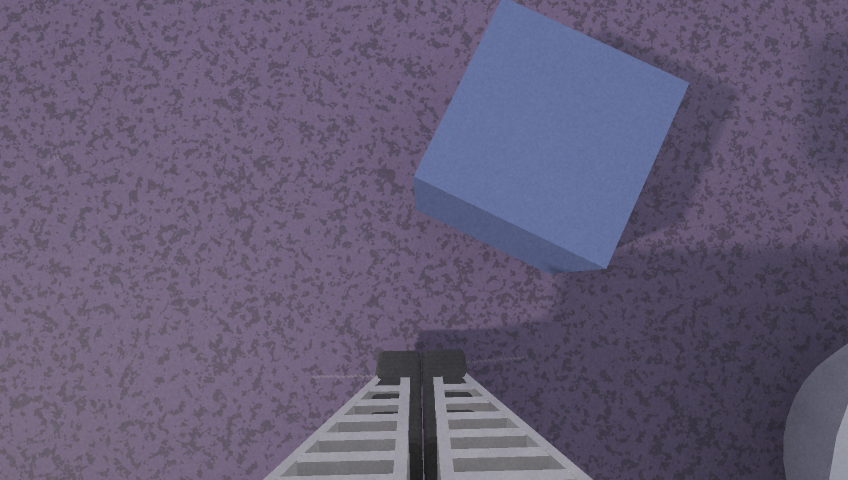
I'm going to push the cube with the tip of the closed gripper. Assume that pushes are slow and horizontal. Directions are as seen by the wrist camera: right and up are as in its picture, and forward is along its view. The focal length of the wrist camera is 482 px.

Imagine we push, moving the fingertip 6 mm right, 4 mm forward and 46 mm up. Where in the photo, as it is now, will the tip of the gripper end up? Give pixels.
(451, 148)

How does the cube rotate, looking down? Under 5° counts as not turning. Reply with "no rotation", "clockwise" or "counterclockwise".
clockwise
